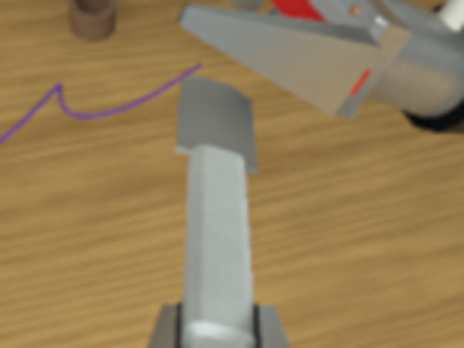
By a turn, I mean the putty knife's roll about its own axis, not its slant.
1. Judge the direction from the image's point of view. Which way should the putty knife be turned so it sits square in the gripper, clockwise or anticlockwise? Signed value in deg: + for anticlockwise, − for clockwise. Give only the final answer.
18
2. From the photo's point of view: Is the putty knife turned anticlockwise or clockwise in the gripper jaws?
clockwise
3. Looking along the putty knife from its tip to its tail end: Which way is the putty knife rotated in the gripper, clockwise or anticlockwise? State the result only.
anticlockwise
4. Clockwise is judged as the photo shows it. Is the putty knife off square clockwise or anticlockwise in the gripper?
clockwise
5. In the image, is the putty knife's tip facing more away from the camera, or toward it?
away
